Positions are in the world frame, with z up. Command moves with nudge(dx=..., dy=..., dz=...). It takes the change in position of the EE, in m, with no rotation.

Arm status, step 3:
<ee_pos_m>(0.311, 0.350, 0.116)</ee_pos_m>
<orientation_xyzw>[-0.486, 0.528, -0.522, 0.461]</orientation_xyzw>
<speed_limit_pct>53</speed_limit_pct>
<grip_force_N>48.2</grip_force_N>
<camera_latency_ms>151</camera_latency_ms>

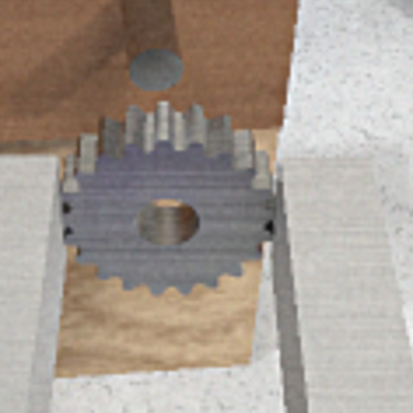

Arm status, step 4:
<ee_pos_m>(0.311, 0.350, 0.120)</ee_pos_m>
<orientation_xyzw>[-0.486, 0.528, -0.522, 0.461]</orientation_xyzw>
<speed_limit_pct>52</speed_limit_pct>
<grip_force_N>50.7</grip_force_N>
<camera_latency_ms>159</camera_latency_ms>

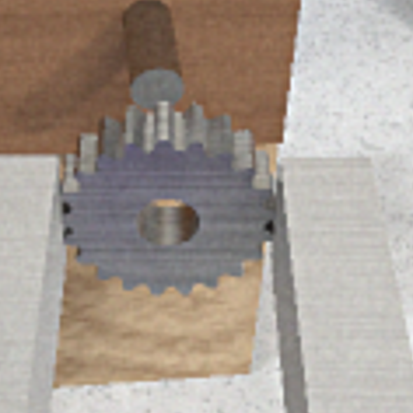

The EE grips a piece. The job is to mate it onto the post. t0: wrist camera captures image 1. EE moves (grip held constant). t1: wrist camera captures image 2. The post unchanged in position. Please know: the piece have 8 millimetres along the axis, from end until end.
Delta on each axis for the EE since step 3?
(0.000, 0.000, 0.004)
